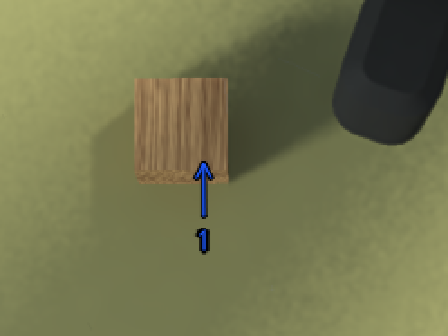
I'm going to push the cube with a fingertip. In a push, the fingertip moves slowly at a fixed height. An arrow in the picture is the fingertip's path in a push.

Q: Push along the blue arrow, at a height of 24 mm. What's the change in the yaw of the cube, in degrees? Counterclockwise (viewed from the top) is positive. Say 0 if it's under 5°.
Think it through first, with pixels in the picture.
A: The push goes from (203, 215) to (203, 163).
In the picture, it goes mostly up.
The center of mass is at (182, 132).
The push's line passes right of the center of mass.
Pushing up, right of the center of mass, turns it counterclockwise.
Answer: 16
